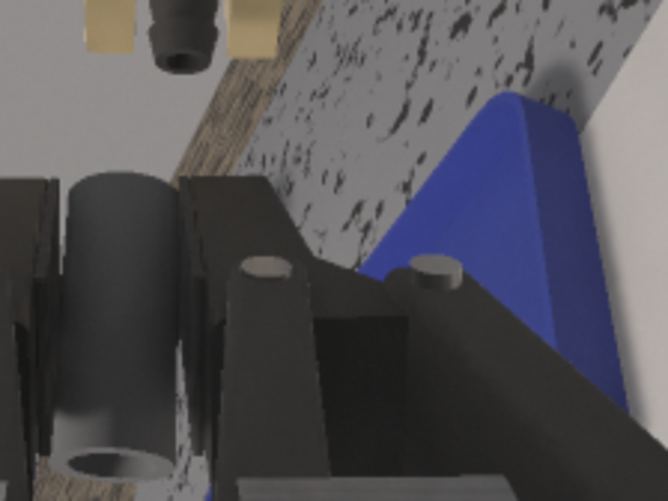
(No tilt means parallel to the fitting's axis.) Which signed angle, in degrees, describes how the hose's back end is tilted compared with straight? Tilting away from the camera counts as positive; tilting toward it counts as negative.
-4°
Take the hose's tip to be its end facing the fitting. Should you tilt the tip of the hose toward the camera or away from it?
toward
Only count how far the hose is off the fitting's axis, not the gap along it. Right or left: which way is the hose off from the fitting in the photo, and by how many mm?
Left, 6 mm
